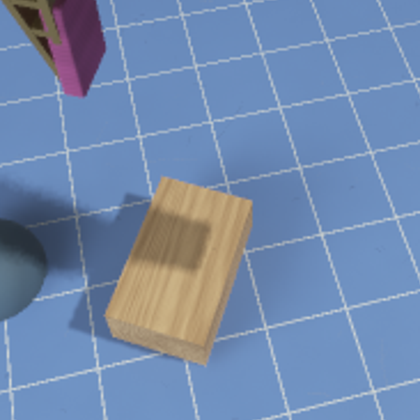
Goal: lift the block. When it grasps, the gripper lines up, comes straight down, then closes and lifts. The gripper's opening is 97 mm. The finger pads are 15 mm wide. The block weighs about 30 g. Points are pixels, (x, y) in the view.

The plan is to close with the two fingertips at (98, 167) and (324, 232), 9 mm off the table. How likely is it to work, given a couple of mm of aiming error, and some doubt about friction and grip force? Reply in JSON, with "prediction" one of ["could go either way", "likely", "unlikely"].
{"prediction": "likely"}
